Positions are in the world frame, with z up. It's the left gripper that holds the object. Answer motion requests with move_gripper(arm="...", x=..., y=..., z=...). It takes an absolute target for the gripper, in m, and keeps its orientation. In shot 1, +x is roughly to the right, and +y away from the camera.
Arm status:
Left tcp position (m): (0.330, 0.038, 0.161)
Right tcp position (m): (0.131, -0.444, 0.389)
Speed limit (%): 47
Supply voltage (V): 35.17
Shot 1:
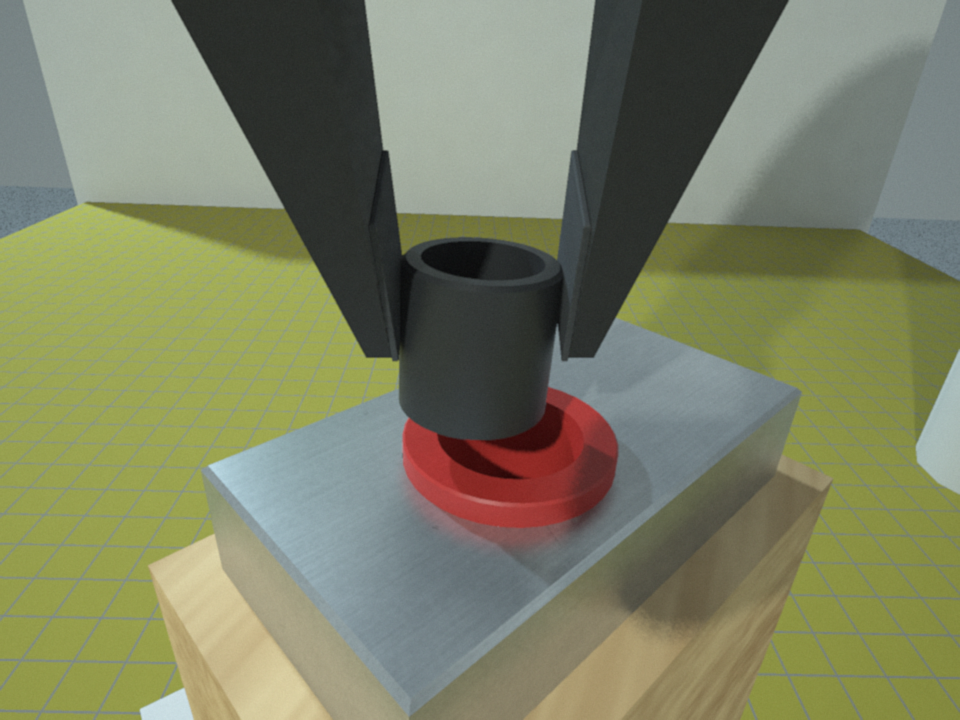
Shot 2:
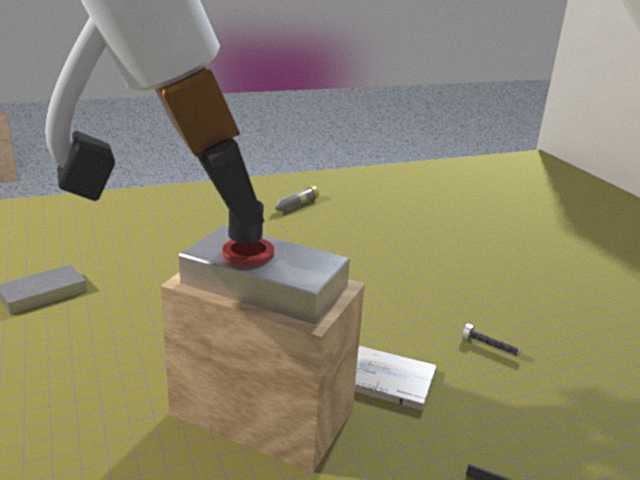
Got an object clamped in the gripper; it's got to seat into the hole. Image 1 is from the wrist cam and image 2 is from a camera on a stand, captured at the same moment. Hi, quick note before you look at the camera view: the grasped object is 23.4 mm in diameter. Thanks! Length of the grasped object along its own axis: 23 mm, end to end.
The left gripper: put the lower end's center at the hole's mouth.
move_gripper(arm="left", x=0.337, y=0.038, z=0.154)

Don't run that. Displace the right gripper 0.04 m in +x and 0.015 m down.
move_gripper(arm="right", x=0.171, y=-0.444, z=0.374)
